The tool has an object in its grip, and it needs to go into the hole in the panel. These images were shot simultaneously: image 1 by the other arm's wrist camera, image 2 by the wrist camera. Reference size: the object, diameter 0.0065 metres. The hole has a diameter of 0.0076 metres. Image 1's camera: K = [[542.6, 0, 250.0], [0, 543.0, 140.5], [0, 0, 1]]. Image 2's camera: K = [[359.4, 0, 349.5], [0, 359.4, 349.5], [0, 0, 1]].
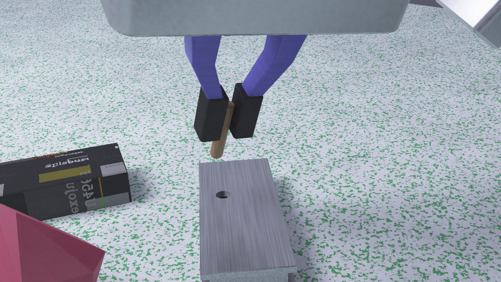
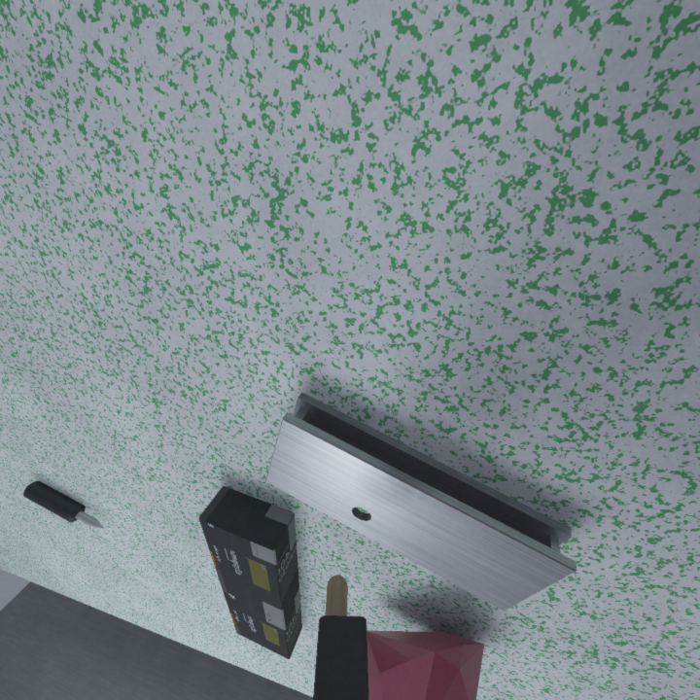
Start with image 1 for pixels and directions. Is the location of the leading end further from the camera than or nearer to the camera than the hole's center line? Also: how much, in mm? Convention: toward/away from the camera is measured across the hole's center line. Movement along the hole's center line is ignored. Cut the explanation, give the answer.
0.1 mm nearer

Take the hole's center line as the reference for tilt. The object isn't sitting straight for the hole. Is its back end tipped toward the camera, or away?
Toward

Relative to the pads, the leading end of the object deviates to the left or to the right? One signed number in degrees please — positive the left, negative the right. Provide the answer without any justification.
0

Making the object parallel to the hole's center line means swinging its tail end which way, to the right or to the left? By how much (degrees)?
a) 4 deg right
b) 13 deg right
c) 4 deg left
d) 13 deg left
d

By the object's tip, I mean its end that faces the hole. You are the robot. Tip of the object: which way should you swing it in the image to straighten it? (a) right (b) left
a
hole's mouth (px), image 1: (223, 194)
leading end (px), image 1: (215, 156)
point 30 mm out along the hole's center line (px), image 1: (219, 140)
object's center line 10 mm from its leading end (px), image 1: (219, 141)
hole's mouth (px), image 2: (361, 514)
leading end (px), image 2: (337, 576)
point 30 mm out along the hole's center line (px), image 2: (328, 603)
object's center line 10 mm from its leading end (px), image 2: (336, 611)
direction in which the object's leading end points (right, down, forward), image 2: [0.01, -0.44, 0.90]
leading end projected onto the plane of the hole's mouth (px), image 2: (359, 517)
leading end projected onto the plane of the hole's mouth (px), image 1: (218, 195)
